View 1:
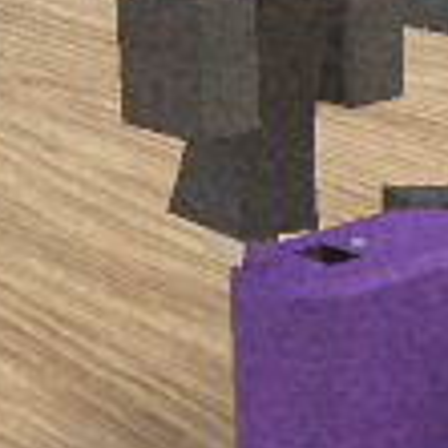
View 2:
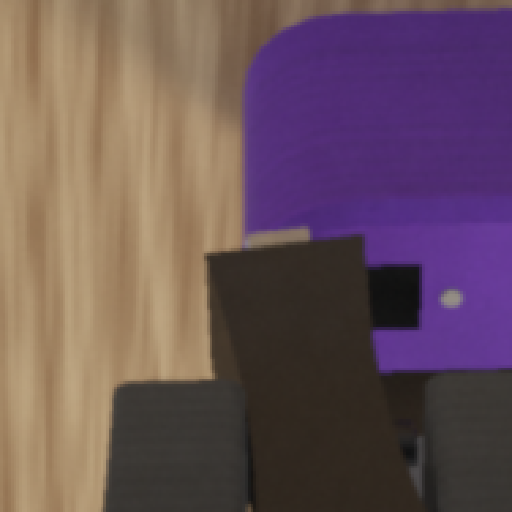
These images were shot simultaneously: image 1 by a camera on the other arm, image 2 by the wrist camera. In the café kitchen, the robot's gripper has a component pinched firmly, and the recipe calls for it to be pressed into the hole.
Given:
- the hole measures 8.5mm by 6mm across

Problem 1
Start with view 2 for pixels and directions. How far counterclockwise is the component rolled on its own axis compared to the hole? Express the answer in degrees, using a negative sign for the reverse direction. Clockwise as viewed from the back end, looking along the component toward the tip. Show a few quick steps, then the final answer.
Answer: Across its tip, its midline runs from [248, 264] to [306, 257]
Matched to the hole, that would run from [248, 264] to [306, 257]
So it's rolled about 0°
=> 0
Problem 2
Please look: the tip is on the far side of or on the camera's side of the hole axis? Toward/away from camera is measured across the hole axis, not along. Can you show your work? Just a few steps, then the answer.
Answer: View 2: tip at [277, 261], hole at [390, 297]
View 1: tip at [239, 257], hole at [326, 254]
Let g be the gap along the axis, d the offset away from view 2's camera, and s the offset to the right in view 2
s ≈ -10.5 mm
In view 2 it looks -4.1 mm out along the axis: 0.71 g + 0.7 d + 0.03 s = -4.1
In view 1 it looks -0.2 mm out along the axis: 0.95 g - 0.22 d + 0.21 s = -0.2
Solving: g = 0.7 mm, d = -6.1 mm
=> Camera's side
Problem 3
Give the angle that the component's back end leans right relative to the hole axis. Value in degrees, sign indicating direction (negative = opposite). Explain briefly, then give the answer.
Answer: Tip at [277, 261]
20 mm back along its center line: [313, 437]
If it were straight, that would be at [281, 433]
The difference has a component of 31.5 px right
At about 11.91 px/mm, that's 31.5 / 11.91 = 2.6 mm
Its back end leans asin(2.6 / 20) = 7° that way, so its tip points left
=> 7
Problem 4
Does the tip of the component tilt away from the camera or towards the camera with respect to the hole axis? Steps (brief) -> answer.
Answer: If it were straight, the component would be seen about 44° from end-on
It's seen about 47° from end-on
Its back end leans 47 - 44 = 3° away from the camera, so its tip points towards the camera
=> Towards
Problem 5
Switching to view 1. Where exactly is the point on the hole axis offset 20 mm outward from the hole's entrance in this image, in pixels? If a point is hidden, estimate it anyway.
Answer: [323, 111]
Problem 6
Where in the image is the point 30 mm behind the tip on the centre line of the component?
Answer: [260, 37]
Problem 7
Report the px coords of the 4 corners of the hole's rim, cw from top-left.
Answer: [289, 252], [322, 242], [364, 255], [331, 265]
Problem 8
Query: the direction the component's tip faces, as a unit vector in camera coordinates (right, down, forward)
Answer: [-0.10, 0.97, 0.20]
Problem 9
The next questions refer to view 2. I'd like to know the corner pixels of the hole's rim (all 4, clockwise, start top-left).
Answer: [359, 265], [422, 263], [420, 329], [359, 330]
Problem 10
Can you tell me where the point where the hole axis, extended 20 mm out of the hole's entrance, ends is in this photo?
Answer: [407, 470]
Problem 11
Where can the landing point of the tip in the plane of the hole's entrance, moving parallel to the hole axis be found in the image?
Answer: [277, 256]
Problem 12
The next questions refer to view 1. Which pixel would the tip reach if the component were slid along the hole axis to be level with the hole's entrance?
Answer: [239, 262]
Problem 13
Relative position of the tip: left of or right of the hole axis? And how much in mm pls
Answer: Left, 11.9 mm
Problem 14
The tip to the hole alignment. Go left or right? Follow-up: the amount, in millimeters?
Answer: Right, 11.9 mm
